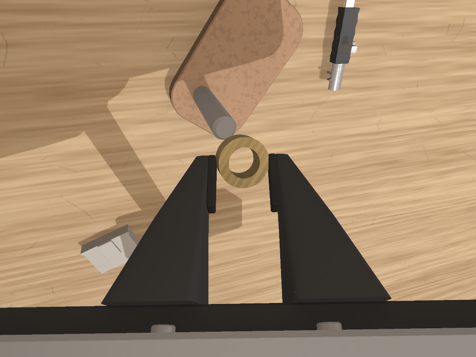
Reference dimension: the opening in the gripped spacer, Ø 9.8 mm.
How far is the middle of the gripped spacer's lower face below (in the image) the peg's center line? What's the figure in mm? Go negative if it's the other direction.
+3.7
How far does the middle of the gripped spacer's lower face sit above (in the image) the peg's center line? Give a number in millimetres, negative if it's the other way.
-3.7
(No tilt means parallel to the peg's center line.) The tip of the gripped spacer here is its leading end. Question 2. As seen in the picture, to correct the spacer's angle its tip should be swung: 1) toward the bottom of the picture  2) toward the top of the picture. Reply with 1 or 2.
2
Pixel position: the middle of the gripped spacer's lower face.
[239, 158]
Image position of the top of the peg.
[225, 129]
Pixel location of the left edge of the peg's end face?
[215, 130]
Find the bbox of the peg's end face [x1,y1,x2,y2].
[215, 120, 234, 138]
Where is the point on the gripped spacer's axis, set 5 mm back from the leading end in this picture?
[242, 161]
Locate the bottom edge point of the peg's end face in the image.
[225, 138]
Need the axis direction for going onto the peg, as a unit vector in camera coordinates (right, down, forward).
[-0.29, -0.50, 0.81]
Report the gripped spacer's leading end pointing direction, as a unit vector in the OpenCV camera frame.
[-0.19, -0.24, 0.95]
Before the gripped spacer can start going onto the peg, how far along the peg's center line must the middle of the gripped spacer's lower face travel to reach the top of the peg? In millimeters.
16.9 mm
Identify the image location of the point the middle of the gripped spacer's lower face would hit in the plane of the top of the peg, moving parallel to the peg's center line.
[226, 138]
